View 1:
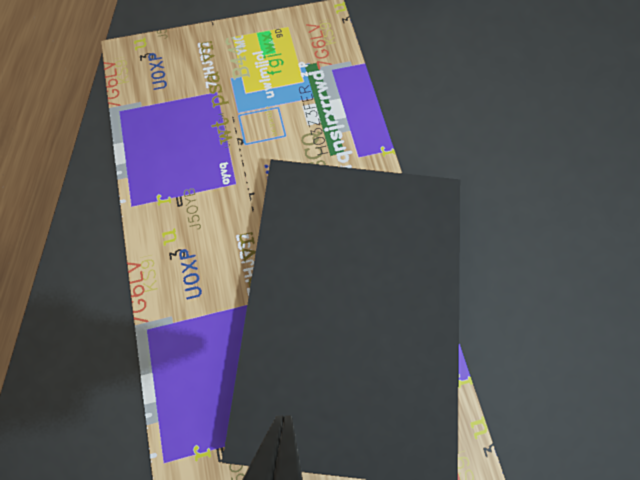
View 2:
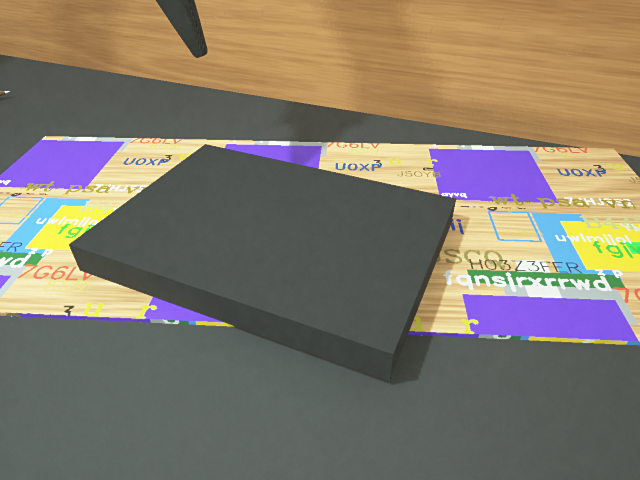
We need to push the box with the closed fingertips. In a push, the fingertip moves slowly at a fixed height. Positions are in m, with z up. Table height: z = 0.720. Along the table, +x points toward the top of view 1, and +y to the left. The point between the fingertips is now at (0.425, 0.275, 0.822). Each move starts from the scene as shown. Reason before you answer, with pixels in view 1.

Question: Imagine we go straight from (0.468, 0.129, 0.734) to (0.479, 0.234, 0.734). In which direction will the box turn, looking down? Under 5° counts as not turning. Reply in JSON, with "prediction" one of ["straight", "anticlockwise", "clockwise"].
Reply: Center of mass: (352, 308)
Path: (519, 326) to (356, 308)
Looking along the push, its line passes 0.001 m left of the center of mass.
That leaves almost no lever to turn it.
Answer: {"prediction": "straight"}

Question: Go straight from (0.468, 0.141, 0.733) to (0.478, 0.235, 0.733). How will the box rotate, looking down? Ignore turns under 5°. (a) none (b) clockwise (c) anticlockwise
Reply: Center of mass: (352, 308)
Path: (499, 326) to (356, 310)
Looking along the push, its line passes 0.002 m left of the center of mass.
That leaves almost no lever to turn it.
Answer: a

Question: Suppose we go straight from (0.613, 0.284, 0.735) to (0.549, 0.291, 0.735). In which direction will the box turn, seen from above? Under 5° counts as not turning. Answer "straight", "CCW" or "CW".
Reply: Center of mass: (352, 308)
Path: (285, 127) to (273, 207)
Looking along the push, its line passes 0.061 m right of the center of mass.
Pushing on the right turns it counterclockwise.
Answer: CCW

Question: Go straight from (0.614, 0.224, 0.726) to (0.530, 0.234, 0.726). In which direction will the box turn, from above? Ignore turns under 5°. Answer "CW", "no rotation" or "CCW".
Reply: Center of mass: (352, 308)
Path: (364, 132) to (355, 237)
Looking along the push, its line passes 0.002 m right of the center of mass.
That leaves almost no lever to turn it.
Answer: no rotation

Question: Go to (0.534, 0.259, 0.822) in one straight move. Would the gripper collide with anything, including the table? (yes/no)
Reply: Path of the gripper's tip: (284, 421) to (323, 171)
Height above the table: 0.102 m to 0.102 m
Nothing is in the way.
Answer: no
